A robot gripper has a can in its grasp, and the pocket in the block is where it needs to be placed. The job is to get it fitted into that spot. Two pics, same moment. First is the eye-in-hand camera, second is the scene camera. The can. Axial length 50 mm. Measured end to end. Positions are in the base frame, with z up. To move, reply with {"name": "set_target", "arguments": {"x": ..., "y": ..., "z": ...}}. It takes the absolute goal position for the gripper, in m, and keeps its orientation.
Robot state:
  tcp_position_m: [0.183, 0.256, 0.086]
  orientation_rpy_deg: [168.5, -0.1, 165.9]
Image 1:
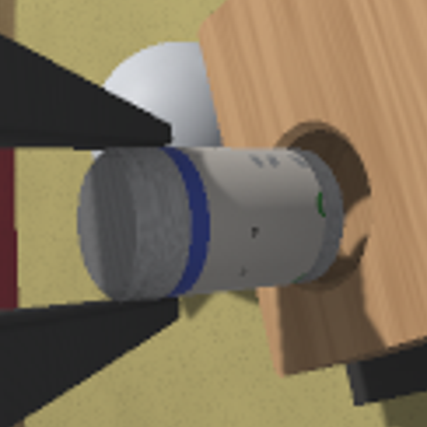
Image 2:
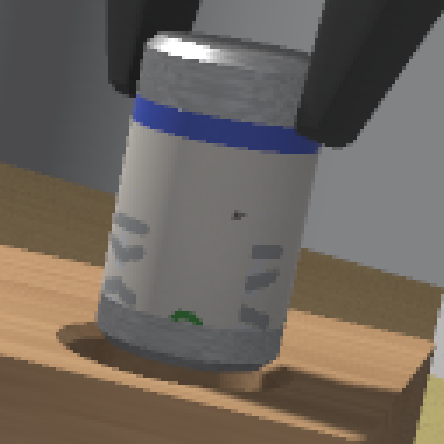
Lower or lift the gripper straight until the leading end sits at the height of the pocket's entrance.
{"name": "set_target", "arguments": {"x": 0.183, "y": 0.256, "z": 0.084}}
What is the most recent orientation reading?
[168.5, -0.1, 165.9]
